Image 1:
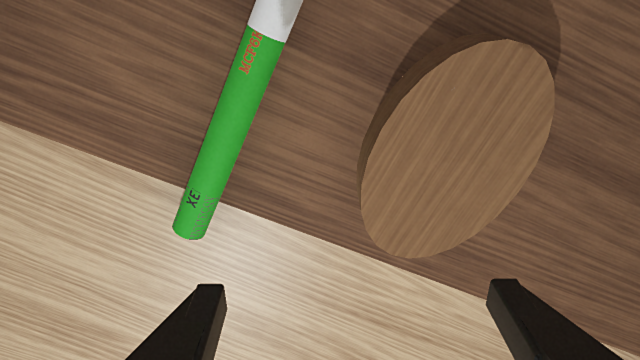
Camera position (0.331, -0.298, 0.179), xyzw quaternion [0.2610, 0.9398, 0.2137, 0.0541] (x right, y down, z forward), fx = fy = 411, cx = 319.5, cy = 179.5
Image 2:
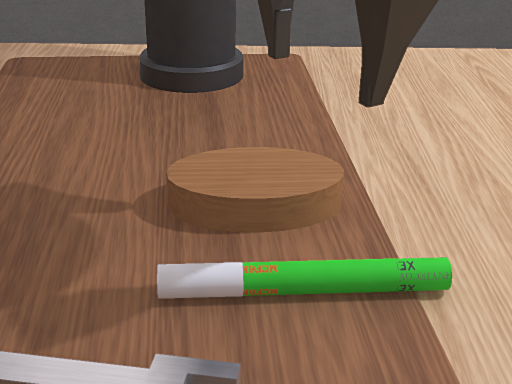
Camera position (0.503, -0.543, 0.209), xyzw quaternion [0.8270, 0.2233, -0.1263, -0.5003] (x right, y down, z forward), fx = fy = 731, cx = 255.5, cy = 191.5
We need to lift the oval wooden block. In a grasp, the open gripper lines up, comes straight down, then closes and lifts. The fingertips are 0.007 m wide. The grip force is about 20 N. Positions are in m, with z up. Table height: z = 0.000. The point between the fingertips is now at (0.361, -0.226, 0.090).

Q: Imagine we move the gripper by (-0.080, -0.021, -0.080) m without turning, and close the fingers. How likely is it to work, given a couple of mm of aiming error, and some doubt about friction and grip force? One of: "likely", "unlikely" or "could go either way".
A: unlikely
